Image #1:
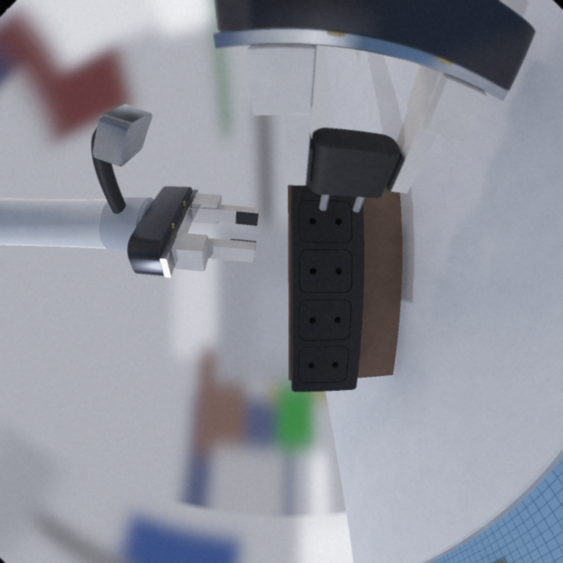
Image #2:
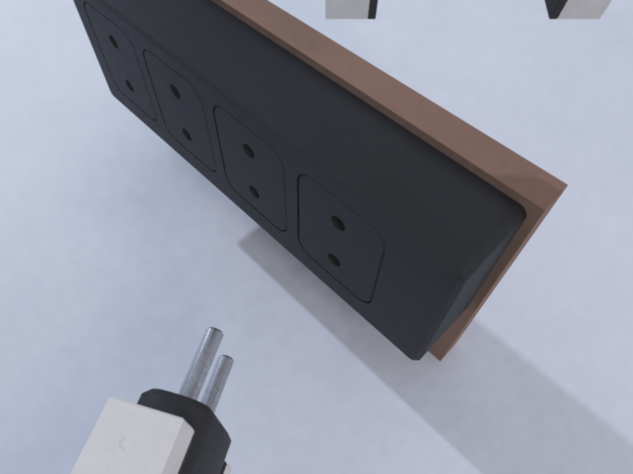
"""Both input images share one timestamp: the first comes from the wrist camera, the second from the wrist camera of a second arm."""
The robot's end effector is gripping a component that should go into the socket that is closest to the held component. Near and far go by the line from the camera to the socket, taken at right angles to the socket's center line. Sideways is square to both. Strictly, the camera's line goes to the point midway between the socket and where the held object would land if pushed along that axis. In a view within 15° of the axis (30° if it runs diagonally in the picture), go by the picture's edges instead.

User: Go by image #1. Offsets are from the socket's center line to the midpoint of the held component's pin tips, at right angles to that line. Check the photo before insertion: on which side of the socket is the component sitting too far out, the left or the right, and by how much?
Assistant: The right, 2.0 mm
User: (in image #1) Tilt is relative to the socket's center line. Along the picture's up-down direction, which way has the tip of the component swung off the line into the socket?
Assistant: Downward
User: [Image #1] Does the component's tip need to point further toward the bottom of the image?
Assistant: No
